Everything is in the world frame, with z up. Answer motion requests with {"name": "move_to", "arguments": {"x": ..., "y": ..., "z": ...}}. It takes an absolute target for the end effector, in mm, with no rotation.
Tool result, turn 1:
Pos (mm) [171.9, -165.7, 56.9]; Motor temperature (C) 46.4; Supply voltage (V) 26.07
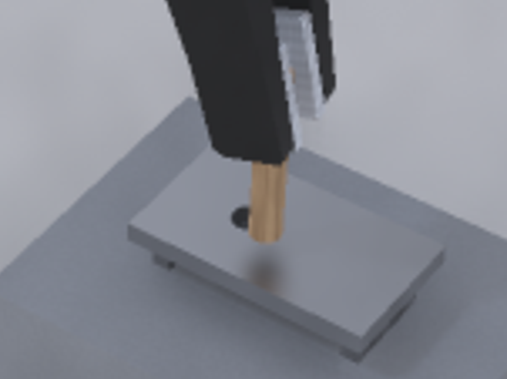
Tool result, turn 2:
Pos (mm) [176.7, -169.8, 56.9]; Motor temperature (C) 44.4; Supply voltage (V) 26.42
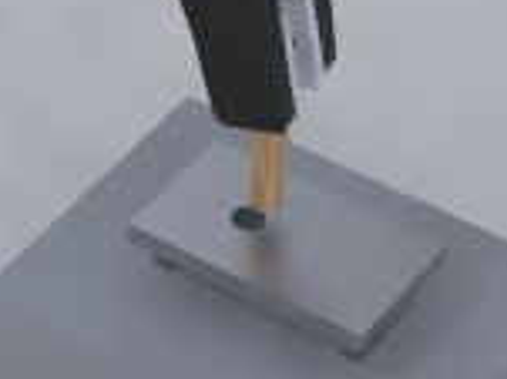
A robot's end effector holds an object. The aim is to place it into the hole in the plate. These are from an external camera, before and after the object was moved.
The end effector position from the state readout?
[176.7, -169.8, 56.9]
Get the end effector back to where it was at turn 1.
{"name": "move_to", "arguments": {"x": 171.9, "y": -165.7, "z": 56.9}}
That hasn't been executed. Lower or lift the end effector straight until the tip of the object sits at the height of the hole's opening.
{"name": "move_to", "arguments": {"x": 176.7, "y": -169.8, "z": 53.3}}
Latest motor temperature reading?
44.4 C
